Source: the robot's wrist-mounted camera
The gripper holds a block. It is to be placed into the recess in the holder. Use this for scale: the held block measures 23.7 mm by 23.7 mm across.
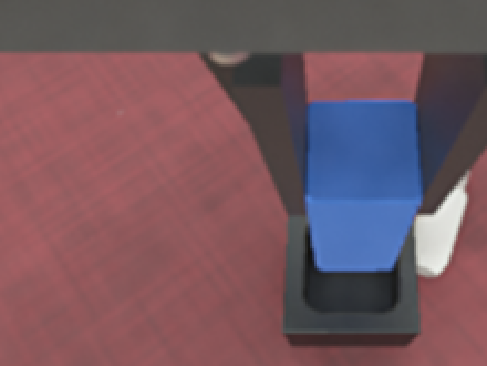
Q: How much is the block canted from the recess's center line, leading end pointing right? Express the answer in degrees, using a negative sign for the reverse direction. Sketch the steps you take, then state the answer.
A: Leading end at [354, 233]
50 mm back along its center line: [361, 167]
If it were straight, that would be at [362, 157]
The difference has a component of 0.0 px left
At about 4.5 px/mm, that's 0.0 / 4.5 = 0.0 mm
Its tail end leans asin(0.0 / 50) = 0° that way
=> 0

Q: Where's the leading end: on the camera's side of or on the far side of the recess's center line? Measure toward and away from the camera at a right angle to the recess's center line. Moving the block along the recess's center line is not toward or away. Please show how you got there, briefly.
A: Leading end at [354, 233], recess at [351, 264]
Gap along the axis ≈ 11.9 mm
Pushed straight in, it lands at [353, 245]
Its miss has a component of 19.4 px away from the camera
Scale that way ≈ 2.86 px/mm
Offset = 19.4 / 2.86 = 6.8 mm
=> Far side

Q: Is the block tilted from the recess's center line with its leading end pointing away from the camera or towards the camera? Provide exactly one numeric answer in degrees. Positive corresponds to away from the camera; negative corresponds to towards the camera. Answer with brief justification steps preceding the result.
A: Leading end at [354, 233]
50 mm back along its center line: [361, 167]
If it were straight, that would be at [362, 157]
The difference has a component of 9.9 px towards the camera
At about 3.99 px/mm, that's 9.9 / 3.99 = 2.5 mm
Its tail end leans asin(2.5 / 50) = 3° that way, so its leading end points away from the camera
=> 3

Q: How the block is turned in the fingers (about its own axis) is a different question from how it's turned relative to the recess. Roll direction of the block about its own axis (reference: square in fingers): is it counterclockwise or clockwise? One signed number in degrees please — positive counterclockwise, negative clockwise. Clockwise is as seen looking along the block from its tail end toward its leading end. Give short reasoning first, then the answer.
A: Across its leading end, its midline runs from [319, 233] to [390, 233]
Square in the fingers, that would run from [319, 233] to [390, 233]
So it's rolled about 0°
=> 0

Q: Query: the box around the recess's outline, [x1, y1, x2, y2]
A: [302, 220, 400, 312]

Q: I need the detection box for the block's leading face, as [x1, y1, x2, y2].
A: [318, 200, 391, 268]

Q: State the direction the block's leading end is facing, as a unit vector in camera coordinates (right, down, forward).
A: [0.01, 0.34, 0.94]
